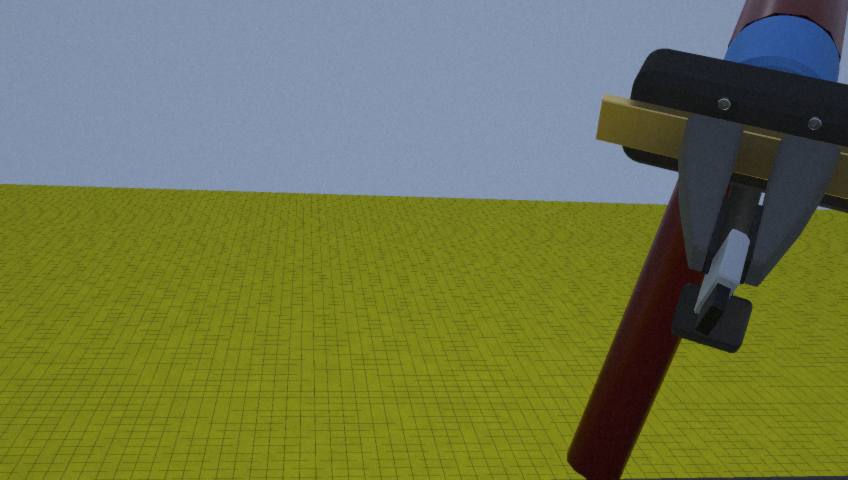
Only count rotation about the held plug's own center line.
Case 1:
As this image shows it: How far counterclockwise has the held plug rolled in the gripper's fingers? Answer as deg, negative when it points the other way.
-13
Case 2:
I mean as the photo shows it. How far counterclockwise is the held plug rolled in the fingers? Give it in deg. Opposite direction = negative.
-13
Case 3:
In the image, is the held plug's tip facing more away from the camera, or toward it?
Toward
